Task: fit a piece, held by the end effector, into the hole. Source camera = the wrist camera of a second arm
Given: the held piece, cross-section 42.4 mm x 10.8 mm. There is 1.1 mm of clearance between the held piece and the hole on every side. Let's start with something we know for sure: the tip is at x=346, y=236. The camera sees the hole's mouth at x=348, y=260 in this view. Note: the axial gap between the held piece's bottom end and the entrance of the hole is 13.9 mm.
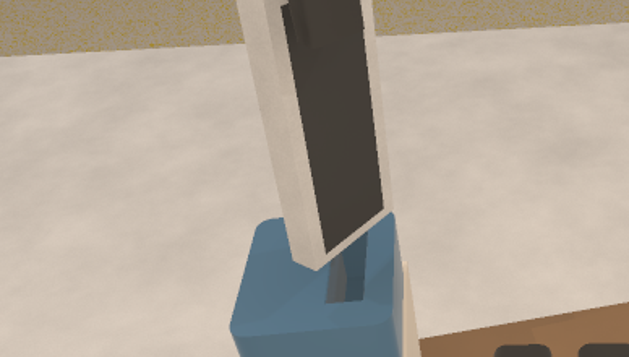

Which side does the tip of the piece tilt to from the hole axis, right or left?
Left
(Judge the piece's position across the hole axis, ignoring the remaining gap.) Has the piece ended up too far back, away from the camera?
No
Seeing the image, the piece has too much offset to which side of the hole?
The right
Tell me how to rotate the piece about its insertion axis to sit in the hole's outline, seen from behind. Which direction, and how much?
Counterclockwise, 37 degrees
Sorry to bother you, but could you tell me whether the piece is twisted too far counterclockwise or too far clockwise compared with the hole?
Clockwise
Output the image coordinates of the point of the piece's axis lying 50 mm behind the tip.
x=326, y=113
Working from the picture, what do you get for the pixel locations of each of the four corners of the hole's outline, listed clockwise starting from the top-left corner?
x=335, y=225, x=368, y=222, x=362, y=299, x=325, y=302
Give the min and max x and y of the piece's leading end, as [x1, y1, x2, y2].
[299, 206, 388, 270]
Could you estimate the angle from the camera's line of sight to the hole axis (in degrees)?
51°
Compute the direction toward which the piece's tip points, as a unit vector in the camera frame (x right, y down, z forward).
[0.00, 0.80, 0.59]
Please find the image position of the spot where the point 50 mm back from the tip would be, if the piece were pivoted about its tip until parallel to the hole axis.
x=321, y=115
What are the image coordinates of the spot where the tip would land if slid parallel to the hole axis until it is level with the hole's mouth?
x=352, y=265
